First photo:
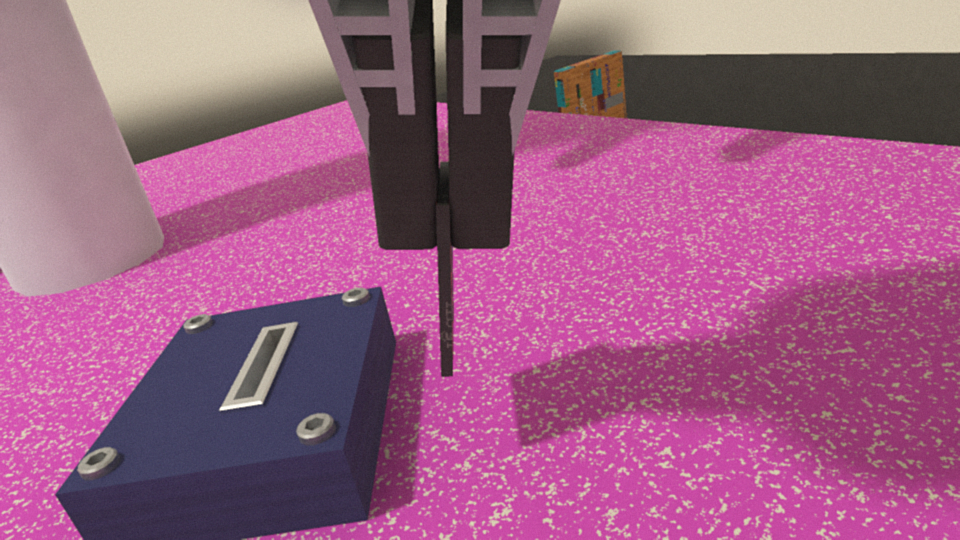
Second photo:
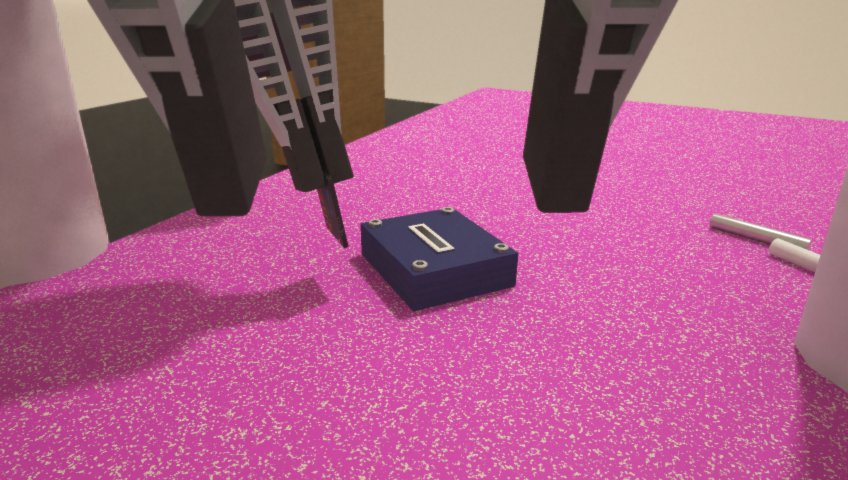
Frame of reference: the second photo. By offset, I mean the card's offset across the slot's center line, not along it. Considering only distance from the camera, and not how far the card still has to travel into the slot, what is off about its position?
It is too close to the camera

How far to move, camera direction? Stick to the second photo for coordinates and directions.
6.4 mm away from the camera.

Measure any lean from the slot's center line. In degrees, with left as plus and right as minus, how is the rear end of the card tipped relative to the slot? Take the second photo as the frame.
+9°

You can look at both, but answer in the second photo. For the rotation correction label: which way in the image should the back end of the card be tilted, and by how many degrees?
Right, 9°

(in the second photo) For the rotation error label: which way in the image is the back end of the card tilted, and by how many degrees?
Left, 9°

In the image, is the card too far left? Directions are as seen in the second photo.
Yes

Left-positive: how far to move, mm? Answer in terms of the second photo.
-41.6 mm

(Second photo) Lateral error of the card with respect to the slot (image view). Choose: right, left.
Left

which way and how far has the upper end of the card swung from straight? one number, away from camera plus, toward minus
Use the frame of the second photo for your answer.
-4°

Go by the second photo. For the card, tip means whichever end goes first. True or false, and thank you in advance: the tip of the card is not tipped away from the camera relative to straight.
False
